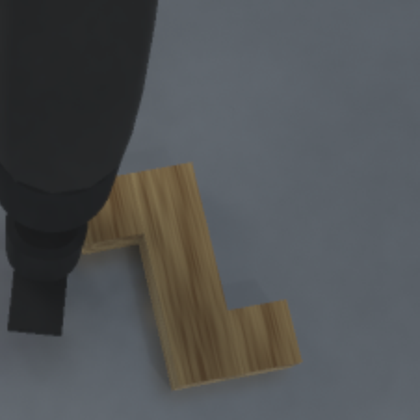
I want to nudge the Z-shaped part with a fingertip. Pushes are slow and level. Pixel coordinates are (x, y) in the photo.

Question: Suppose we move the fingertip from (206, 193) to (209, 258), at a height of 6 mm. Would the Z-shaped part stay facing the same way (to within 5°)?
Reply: Yes
